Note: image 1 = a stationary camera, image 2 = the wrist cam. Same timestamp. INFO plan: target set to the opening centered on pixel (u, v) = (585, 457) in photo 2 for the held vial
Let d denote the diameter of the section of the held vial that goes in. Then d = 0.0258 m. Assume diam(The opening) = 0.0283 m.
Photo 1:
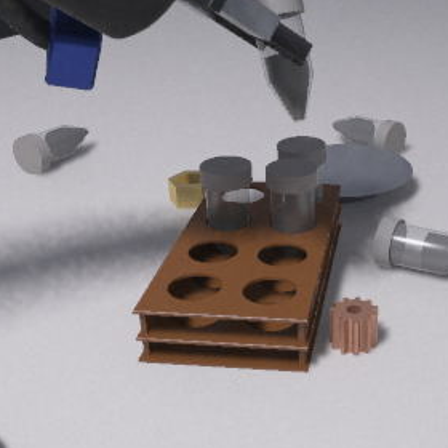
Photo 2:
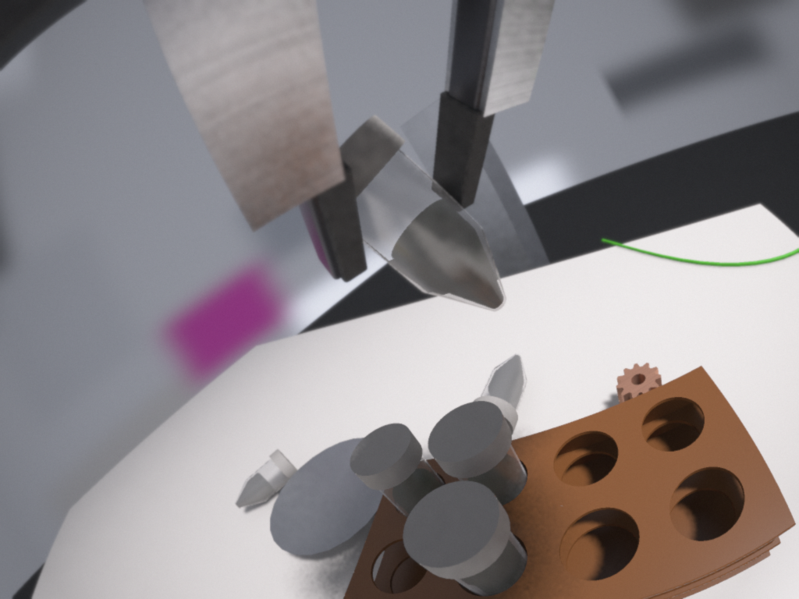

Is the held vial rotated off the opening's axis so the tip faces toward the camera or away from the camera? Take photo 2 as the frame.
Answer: away
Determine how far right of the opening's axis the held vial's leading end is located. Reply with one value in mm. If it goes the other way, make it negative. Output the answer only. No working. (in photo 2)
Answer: -9.0
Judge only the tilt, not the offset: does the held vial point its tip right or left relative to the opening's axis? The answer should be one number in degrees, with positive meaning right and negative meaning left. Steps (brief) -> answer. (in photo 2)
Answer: Tip at (498, 303)
50 mm back along its center line: (380, 195)
If it were straight, that would be at (422, 161)
The difference has a component of 48.7 px left
At about 3.52 px/mm, that's 48.7 / 3.52 = 13.8 mm
Its back end leans asin(13.8 / 50) = 16° that way, so its tip points right
So: 16
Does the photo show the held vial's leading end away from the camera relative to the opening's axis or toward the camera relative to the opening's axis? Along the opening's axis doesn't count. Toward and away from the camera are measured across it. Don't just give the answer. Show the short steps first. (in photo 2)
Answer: Photo 2: tip at (498, 303), opening at (585, 457)
Photo 1: tip at (299, 121), opening at (282, 254)
Let g be the gap along the axis, d the offset away from photo 2's camera, and s the offset to the right in photo 2
s ≈ -9.0 mm
In photo 2 it looks 53.6 mm out along the axis: 0.6 g + 0.8 d + 0.04 s = 53.6
In photo 1 it looks 70.3 mm out along the axis: 0.88 g - 0.03 d - 0.47 s = 70.3
Solving: g = 75.4 mm, d = 10.9 mm
So: away
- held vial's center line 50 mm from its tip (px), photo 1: (278, 27)
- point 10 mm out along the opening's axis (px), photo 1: (281, 238)
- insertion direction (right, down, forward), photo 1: [0.00, 0.90, 0.43]
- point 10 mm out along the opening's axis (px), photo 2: (581, 443)
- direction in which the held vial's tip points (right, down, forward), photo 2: [0.74, 0.58, 0.34]
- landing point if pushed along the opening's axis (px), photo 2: (559, 446)
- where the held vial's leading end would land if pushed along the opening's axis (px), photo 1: (302, 246)
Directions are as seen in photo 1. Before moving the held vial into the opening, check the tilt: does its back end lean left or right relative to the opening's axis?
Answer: left
